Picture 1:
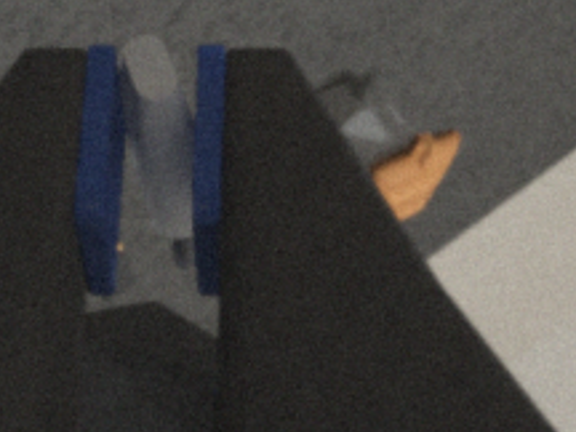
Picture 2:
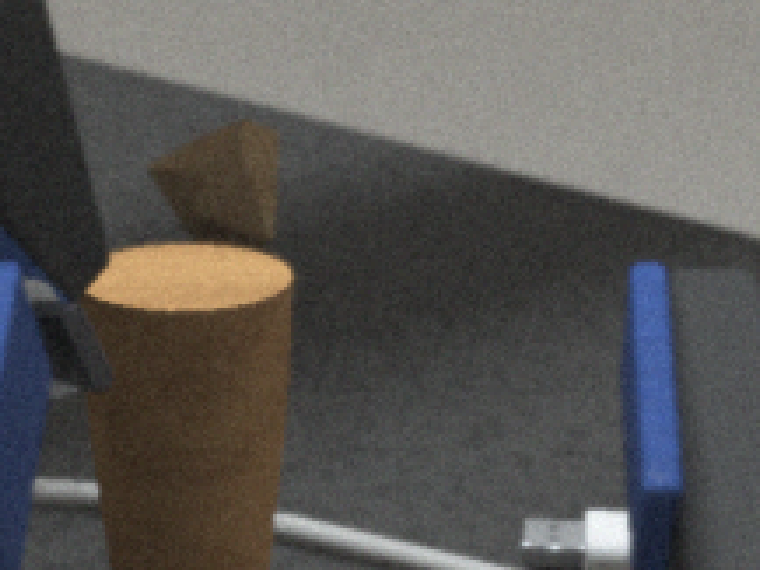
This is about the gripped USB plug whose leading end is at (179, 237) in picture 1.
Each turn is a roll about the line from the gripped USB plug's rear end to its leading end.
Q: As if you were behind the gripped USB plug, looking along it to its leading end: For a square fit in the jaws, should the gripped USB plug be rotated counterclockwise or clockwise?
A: Clockwise

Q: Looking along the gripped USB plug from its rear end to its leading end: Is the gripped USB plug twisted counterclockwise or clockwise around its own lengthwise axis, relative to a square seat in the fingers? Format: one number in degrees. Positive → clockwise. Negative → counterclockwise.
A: -19
